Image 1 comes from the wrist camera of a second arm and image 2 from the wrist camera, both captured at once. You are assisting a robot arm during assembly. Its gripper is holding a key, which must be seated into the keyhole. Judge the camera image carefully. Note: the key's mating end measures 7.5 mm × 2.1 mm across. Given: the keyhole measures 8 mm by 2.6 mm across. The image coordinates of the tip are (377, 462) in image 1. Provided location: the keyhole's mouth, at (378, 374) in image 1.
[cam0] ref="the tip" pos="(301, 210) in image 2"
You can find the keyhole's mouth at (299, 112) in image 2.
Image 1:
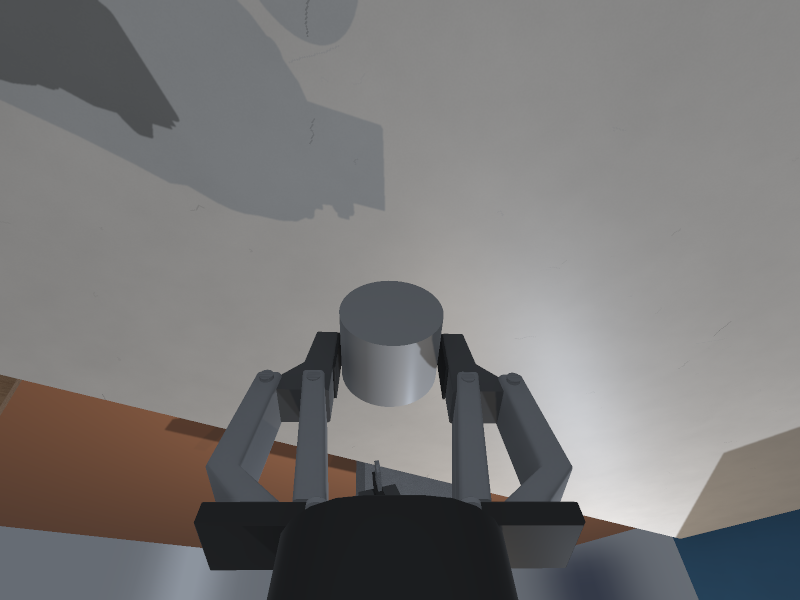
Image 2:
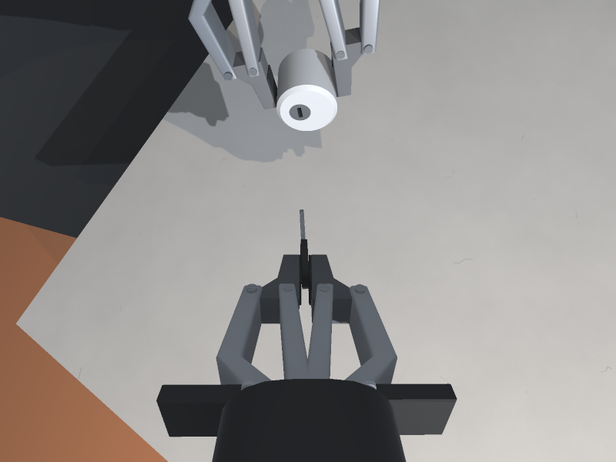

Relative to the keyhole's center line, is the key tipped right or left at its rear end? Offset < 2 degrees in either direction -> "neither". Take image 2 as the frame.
right
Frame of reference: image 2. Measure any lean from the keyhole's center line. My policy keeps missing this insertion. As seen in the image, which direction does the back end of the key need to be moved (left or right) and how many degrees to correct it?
Left, 2.9 degrees
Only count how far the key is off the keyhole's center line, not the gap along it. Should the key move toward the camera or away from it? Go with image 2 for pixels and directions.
toward
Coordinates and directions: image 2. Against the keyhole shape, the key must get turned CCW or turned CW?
CCW
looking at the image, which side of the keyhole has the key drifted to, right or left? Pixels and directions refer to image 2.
right
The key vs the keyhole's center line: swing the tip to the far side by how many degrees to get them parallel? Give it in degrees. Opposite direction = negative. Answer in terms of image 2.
-1.8
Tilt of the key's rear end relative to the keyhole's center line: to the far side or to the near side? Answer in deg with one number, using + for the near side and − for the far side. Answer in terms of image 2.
1.8
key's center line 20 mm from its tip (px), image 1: (378, 484)
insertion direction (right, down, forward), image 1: [0.05, -0.80, -0.60]
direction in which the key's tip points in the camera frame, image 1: [-0.01, -0.81, -0.59]
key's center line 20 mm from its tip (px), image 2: (303, 243)
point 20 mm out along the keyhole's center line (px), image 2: (299, 137)
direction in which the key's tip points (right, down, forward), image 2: [-0.06, -0.89, 0.46]
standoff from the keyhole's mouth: 68 mm
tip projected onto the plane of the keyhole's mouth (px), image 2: (301, 116)
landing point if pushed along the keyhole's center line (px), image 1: (379, 368)
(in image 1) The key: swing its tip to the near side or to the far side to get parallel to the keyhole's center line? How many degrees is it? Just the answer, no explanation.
1.1 degrees to the near side
